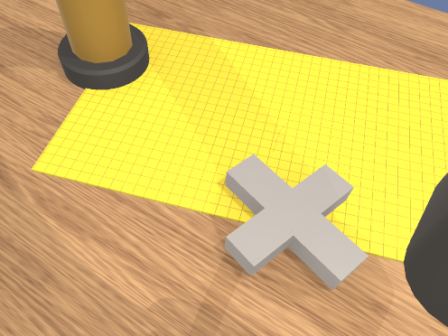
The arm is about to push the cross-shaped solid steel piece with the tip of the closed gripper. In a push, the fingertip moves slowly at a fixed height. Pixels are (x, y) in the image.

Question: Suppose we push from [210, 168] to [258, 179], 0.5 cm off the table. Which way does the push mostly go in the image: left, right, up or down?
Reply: right

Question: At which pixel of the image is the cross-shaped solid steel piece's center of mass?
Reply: [290, 217]

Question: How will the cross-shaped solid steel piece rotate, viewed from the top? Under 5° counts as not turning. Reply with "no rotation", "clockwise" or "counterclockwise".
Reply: clockwise
